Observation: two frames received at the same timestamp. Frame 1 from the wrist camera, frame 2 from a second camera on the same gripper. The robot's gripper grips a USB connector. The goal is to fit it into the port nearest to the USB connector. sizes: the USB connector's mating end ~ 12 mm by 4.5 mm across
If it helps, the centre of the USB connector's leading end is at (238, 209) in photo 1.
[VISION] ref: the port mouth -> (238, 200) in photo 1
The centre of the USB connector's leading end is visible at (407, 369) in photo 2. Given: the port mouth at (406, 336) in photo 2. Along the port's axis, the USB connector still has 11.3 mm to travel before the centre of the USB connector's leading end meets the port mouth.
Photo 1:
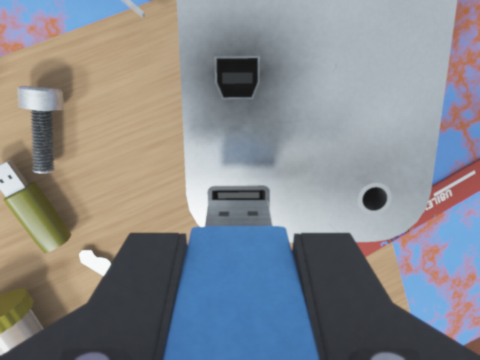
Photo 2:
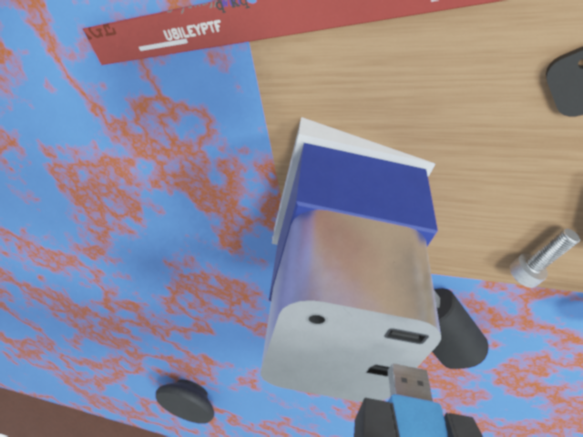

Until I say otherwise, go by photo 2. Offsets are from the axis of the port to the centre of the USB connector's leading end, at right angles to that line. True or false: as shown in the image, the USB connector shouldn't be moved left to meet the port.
True
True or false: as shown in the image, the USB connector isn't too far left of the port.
False
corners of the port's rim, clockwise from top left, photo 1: (211, 190), (265, 189), (265, 209), (212, 210)
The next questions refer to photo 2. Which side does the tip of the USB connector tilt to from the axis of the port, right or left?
left
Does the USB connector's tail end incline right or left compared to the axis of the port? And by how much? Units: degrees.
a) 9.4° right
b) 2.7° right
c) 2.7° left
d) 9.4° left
b
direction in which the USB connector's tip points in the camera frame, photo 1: [-0.01, -0.40, 0.92]
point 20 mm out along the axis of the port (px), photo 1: (238, 235)
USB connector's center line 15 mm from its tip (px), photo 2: (413, 413)
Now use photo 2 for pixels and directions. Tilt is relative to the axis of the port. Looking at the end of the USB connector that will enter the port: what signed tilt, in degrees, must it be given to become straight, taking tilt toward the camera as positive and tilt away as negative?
7.8°
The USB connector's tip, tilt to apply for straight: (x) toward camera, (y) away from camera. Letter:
x
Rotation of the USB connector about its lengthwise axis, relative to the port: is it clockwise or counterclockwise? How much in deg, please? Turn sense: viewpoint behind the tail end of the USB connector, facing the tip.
clockwise, 0.5°
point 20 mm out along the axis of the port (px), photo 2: (411, 393)
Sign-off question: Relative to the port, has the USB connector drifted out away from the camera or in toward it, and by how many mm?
Out away from the camera, 1.6 mm
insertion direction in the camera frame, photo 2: [0.10, -0.71, 0.70]
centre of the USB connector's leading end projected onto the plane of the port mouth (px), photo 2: (404, 338)
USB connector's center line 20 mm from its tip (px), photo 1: (239, 273)
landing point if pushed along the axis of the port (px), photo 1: (238, 192)
